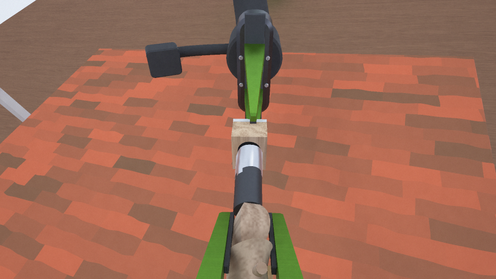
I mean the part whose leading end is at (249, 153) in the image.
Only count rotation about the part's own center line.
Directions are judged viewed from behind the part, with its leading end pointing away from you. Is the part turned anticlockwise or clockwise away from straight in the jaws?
Clockwise
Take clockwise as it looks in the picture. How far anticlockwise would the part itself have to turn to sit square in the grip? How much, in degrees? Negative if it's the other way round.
+15
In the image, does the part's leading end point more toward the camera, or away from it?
Away
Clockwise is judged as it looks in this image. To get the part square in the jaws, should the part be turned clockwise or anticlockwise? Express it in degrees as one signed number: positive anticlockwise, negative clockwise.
+15
